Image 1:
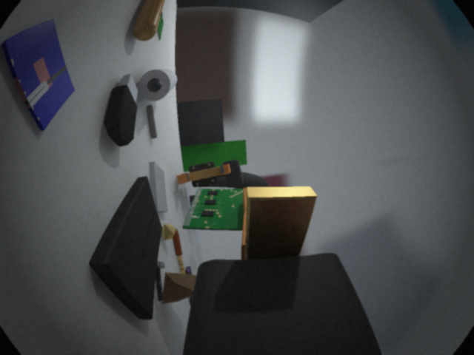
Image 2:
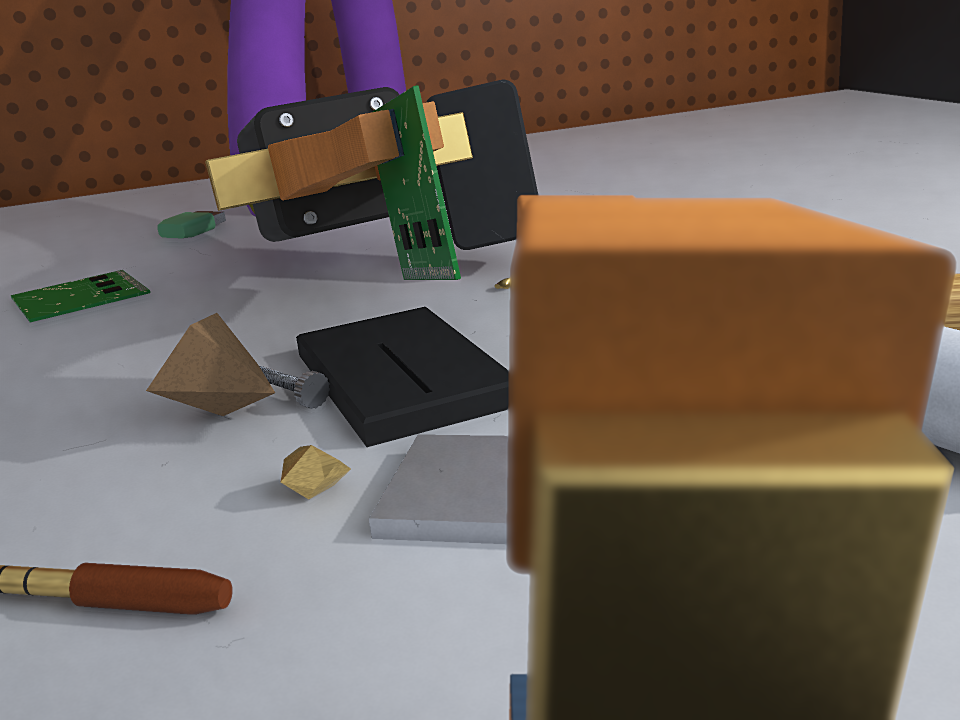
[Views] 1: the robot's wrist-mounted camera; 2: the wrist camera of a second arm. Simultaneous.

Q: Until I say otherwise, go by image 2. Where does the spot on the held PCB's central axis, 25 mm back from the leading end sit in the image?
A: (411, 198)
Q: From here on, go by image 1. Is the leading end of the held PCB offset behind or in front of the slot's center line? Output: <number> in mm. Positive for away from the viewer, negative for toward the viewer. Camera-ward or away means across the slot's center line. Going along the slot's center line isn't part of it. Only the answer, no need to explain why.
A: 8.0
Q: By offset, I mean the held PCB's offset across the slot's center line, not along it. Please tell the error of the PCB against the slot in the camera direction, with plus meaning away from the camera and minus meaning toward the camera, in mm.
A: +8.0 mm
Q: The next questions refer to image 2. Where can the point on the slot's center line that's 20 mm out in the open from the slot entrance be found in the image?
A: (395, 308)
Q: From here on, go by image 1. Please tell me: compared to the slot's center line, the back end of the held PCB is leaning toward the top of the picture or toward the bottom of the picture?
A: Down
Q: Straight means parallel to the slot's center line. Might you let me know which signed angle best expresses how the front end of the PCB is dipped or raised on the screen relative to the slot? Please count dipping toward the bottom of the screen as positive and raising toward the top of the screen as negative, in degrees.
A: -9°
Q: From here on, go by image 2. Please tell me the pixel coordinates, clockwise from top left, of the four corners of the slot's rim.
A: (377, 343), (382, 342), (432, 391), (426, 392)
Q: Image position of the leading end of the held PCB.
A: (430, 279)
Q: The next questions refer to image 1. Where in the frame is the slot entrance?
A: (149, 231)
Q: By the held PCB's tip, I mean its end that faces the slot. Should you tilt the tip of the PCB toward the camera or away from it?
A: toward
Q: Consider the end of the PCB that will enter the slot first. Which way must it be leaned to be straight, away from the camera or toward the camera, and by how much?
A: Toward the camera, 10°
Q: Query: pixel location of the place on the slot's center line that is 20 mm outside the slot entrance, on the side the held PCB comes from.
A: (176, 229)
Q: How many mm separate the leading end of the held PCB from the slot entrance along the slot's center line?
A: 32.0 mm
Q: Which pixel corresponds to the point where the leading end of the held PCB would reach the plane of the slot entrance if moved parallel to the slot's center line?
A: (149, 210)
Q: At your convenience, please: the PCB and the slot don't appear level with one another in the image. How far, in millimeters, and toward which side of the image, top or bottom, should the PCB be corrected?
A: Toward the bottom, 15.1 mm
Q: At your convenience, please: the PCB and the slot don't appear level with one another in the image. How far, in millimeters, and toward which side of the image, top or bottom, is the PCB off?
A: Toward the top, 15.1 mm
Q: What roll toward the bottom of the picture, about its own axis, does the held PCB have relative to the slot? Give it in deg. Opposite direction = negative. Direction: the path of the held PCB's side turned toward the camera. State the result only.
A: 1
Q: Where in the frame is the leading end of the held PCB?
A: (191, 205)
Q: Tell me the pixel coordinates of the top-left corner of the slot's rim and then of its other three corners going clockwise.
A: (154, 211), (154, 213), (143, 259), (142, 257)
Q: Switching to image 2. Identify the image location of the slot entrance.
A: (402, 365)
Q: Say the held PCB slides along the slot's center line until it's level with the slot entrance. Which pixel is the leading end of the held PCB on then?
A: (441, 375)
